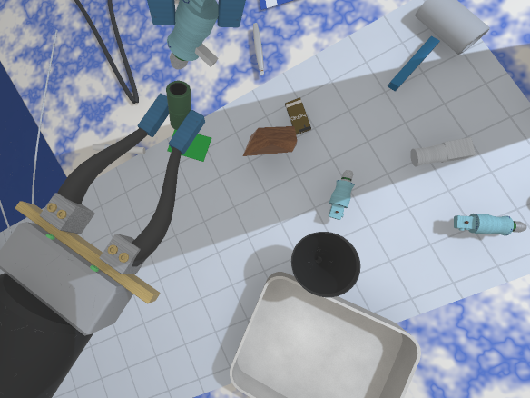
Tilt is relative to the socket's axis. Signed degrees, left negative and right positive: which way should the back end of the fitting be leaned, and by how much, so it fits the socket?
-20°
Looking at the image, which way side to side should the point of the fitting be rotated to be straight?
Right
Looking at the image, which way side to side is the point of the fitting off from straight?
Left
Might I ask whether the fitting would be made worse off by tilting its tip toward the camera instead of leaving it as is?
No
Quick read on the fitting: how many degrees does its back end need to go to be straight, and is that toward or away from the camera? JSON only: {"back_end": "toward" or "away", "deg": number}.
{"back_end": "away", "deg": 9}
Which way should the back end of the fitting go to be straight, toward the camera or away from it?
Away from the camera, by 9°.
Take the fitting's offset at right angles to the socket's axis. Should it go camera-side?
No.
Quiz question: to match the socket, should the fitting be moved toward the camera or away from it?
Away from it
